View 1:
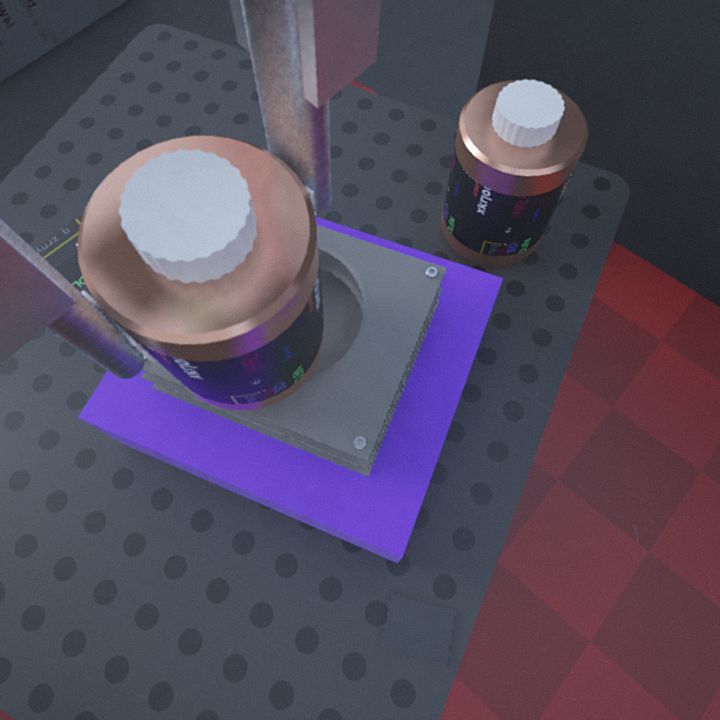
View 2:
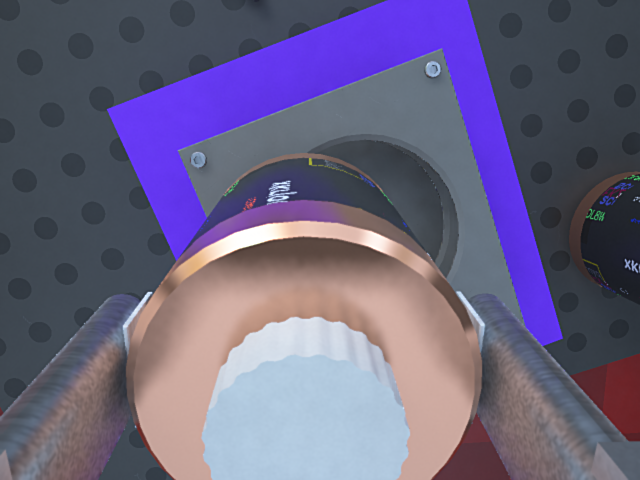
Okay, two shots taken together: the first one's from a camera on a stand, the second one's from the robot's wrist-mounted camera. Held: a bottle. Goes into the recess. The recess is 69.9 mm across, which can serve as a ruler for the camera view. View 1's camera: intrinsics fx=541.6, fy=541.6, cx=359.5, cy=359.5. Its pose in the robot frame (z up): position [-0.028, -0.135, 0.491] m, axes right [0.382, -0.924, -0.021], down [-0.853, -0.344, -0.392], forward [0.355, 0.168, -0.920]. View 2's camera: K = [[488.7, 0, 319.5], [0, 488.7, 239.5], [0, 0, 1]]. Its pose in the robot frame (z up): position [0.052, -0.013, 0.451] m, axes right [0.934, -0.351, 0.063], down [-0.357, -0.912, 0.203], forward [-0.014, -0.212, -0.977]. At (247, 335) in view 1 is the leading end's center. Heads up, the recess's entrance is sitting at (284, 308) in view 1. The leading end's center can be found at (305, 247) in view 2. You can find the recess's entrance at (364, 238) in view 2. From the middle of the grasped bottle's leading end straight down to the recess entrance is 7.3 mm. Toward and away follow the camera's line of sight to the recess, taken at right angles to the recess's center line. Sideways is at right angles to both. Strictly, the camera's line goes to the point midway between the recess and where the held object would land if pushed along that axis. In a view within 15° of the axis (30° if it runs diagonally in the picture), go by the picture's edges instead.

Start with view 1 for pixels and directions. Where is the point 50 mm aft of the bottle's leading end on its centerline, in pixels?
(222, 283)
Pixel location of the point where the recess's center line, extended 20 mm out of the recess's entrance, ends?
(277, 284)
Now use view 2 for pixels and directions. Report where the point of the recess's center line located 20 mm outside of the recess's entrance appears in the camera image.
(373, 251)
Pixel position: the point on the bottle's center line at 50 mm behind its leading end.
(305, 313)
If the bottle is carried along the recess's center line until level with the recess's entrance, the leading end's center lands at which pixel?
(304, 243)
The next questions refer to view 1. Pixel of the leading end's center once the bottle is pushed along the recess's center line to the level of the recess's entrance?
(250, 342)
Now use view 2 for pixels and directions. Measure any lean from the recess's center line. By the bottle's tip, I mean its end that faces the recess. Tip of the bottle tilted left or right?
Right
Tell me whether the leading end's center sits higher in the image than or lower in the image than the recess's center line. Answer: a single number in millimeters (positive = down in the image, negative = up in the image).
1.3
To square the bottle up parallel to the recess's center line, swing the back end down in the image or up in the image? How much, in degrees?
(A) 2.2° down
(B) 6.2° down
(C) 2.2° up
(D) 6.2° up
D
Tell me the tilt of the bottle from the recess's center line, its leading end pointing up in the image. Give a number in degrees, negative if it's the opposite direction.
6.2
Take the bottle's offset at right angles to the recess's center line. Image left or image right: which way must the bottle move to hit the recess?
Image right
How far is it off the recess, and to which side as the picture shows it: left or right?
21.6 mm to the left
